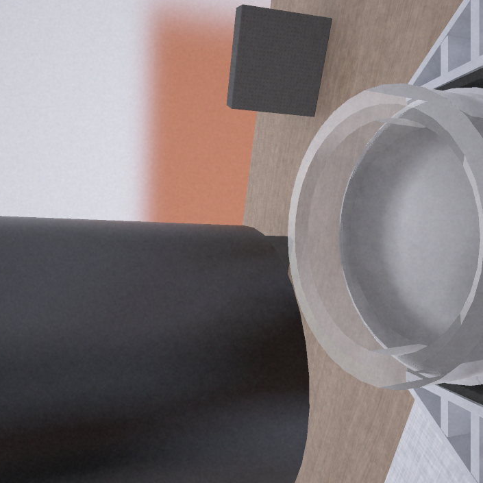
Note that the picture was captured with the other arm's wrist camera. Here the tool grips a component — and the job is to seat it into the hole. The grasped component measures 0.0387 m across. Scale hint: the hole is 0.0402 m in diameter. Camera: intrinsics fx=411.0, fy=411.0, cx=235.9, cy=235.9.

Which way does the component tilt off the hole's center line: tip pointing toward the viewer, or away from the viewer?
toward

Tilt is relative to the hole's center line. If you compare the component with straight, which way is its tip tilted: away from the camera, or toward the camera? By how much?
Toward the camera, 2 degrees

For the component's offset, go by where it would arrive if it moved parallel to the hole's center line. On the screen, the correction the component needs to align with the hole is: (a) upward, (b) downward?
(a) upward

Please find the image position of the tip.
(240, 354)

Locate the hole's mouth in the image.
(362, 236)

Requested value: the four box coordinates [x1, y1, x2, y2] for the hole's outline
[300, 117, 468, 356]

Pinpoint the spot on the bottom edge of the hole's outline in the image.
(375, 356)

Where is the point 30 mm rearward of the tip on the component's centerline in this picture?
(13, 374)

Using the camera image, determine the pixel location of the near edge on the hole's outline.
(467, 212)

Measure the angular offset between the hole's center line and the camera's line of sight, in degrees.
49 degrees

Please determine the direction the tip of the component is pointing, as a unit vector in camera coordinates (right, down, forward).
[0.93, 0.03, 0.37]

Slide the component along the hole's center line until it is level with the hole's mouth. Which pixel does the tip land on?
(363, 339)

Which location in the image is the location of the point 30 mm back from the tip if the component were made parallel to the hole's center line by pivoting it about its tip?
(12, 384)

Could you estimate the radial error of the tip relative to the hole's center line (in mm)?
17.6 mm
